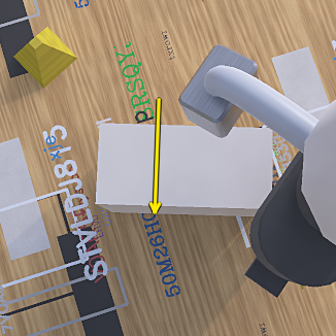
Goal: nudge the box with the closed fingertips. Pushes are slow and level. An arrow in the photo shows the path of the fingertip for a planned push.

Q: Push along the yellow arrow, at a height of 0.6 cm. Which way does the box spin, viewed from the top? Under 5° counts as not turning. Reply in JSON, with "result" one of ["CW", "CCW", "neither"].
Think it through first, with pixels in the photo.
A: The push goes from (158, 99) to (154, 212).
In the photo, it goes mostly down.
The center of mass is at (184, 174). Projected to the push's height, it's at (184, 180).
The push's line passes left of the center of mass.
Pushing down, left of the center of mass, turns it counterclockwise.
Answer: {"result": "CCW"}
